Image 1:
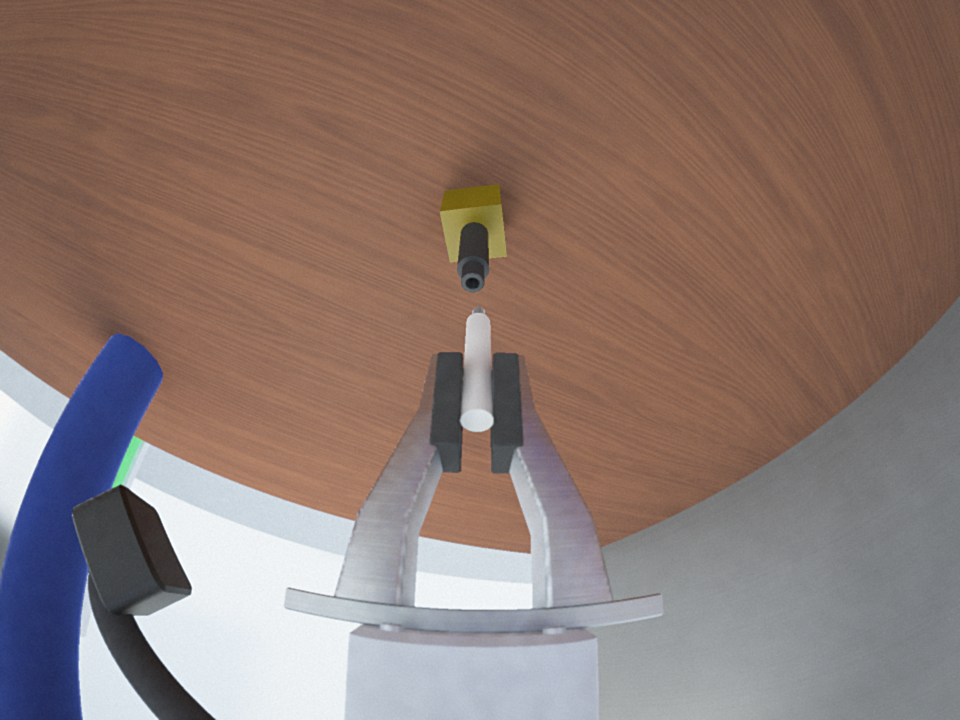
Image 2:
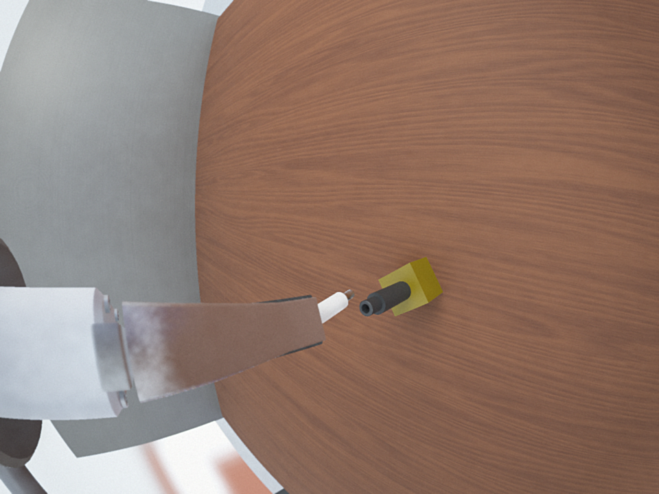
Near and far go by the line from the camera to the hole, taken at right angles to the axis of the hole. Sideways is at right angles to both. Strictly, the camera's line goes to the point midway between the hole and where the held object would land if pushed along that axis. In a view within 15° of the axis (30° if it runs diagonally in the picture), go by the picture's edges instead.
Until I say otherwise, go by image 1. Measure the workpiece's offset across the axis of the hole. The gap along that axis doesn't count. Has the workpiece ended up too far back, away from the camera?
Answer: Yes

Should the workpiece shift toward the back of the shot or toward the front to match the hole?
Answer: Toward the front

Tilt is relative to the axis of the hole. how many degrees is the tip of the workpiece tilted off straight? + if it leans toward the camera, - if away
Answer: -10°

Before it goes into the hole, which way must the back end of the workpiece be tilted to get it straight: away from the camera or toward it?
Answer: The back end must be tilted 10° away from the camera.

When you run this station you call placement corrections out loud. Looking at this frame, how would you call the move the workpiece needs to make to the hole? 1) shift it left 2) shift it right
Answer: 1

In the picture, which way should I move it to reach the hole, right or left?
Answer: left
